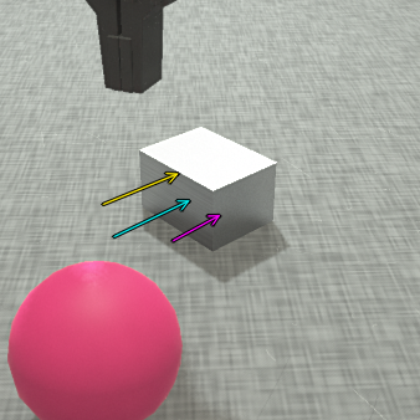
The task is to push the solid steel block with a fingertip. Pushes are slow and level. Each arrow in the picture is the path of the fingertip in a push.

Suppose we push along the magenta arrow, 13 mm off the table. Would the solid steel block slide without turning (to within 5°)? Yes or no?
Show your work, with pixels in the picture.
The push goes from [172, 240] to [218, 215].
In the picture, it goes mostly right.
The center of mass is at [206, 185]. Projected to the push's height, it's at [206, 195].
The push's line passes below the center of mass.
Pushing right, below the center of mass, turns it counterclockwise.
Answer: No
